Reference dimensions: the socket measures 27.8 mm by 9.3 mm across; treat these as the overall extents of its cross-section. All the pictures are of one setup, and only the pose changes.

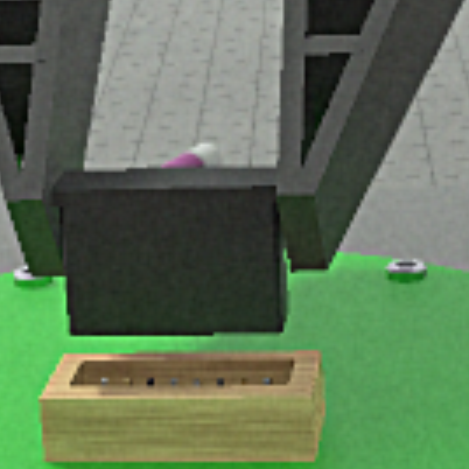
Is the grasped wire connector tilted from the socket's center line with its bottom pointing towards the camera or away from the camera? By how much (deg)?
0°
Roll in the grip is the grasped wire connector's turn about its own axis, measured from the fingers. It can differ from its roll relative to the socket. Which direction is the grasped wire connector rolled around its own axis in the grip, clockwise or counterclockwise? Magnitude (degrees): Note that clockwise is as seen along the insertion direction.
0°
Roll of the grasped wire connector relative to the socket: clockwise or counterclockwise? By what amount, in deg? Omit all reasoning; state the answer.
0°
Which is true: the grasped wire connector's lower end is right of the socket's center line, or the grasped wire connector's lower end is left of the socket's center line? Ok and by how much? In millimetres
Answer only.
0.0 mm
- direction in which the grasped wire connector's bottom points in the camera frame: [0.06, 0.98, 0.17]

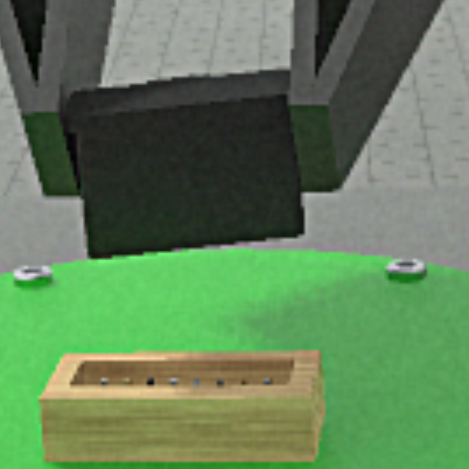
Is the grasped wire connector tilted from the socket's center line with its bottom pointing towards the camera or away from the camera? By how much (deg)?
away, 7°
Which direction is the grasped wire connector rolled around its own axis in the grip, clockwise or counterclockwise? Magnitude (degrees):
counterclockwise, 13°
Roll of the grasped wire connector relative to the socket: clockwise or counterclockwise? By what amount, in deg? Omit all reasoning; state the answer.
counterclockwise, 13°
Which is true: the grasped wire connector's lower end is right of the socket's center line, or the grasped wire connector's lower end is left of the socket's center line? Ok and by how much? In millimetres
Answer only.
right, 2.6 mm
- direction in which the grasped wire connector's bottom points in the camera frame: [0.08, 0.95, 0.29]

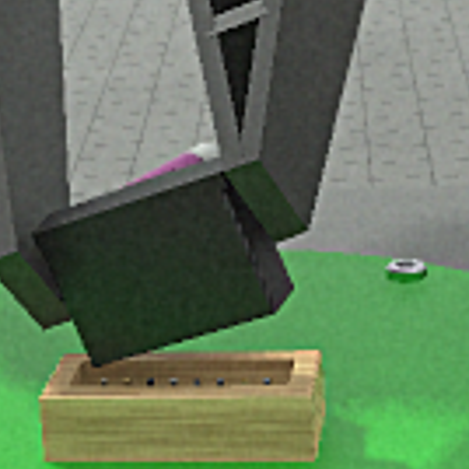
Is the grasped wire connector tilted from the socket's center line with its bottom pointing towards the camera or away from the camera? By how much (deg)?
towards, 4°
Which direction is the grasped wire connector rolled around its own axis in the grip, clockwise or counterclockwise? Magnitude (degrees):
clockwise, 12°
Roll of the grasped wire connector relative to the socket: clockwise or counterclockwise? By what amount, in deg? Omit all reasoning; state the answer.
clockwise, 12°
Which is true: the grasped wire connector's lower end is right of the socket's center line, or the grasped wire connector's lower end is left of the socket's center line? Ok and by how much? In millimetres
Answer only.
right, 1.7 mm
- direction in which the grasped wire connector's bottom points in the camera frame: [0.39, 0.91, 0.10]
